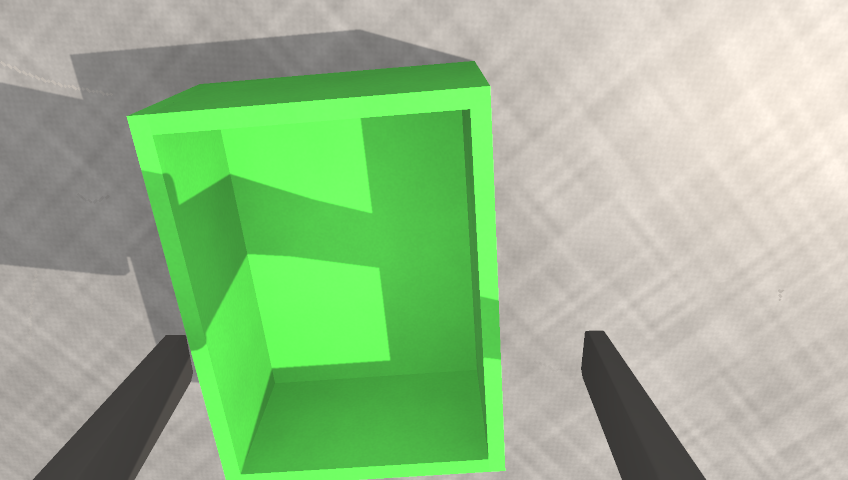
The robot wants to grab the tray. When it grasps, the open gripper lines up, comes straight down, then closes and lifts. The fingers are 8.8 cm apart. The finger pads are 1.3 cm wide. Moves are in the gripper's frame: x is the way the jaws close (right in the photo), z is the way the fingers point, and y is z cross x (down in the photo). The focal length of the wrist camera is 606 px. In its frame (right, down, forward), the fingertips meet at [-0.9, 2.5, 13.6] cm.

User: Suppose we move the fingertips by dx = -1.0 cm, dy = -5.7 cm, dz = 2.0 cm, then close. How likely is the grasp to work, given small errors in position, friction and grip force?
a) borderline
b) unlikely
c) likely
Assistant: c

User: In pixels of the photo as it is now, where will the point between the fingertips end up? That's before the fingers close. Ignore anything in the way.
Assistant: [336, 79]

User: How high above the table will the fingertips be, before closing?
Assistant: 2.2 cm
